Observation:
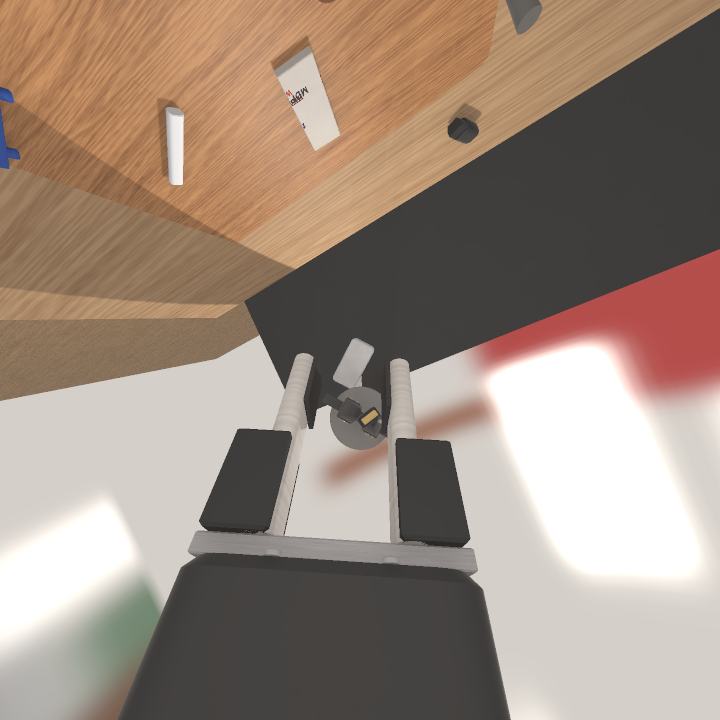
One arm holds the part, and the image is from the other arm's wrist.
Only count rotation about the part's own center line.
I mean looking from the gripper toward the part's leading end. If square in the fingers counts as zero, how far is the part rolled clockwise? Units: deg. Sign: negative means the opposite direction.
-25
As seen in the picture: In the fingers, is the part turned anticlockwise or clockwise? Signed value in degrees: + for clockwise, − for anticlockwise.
25
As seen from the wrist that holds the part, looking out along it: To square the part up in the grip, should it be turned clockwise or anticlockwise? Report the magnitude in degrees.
25° clockwise
